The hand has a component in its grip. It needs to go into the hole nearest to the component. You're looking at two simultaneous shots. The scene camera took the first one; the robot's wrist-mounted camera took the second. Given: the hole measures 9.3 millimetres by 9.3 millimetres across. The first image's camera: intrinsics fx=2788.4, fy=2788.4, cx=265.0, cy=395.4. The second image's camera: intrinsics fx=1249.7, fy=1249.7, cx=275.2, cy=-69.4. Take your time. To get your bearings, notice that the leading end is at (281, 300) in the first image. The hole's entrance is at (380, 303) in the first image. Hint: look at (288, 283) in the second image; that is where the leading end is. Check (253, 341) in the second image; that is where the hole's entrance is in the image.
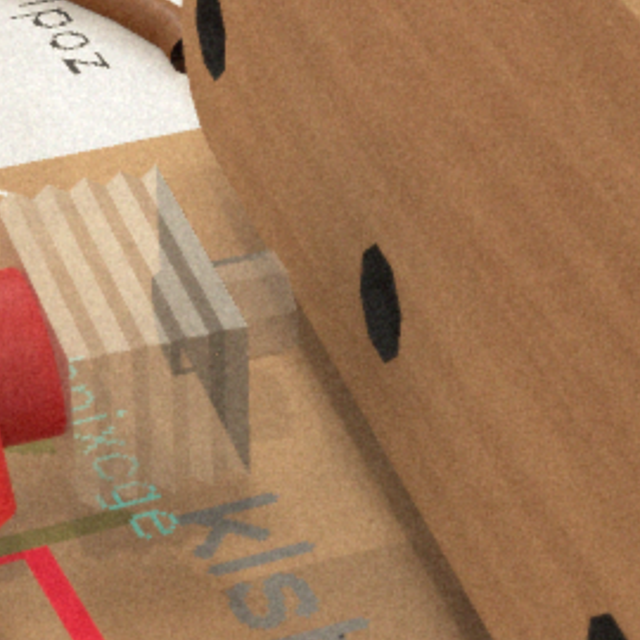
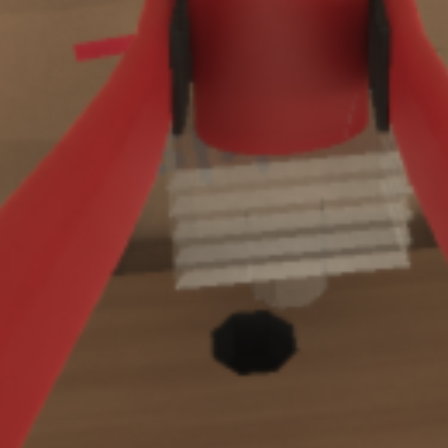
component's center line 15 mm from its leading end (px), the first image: (104, 336)
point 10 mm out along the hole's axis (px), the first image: (262, 321)
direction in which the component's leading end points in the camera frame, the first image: [0.95, -0.20, 0.25]
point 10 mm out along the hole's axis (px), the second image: (251, 272)
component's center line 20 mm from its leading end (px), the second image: (282, 128)
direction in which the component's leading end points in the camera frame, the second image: [0.03, 0.91, 0.41]
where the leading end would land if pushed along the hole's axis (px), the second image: (288, 330)
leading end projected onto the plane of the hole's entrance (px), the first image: (362, 288)
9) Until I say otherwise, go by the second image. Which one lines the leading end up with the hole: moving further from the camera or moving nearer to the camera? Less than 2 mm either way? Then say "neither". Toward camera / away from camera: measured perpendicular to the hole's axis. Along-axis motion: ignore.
neither
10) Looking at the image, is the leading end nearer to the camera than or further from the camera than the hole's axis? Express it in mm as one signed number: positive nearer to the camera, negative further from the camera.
-1.6
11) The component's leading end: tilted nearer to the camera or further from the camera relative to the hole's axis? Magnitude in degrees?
nearer, 3°
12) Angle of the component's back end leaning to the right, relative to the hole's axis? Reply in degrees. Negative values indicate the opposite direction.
-1
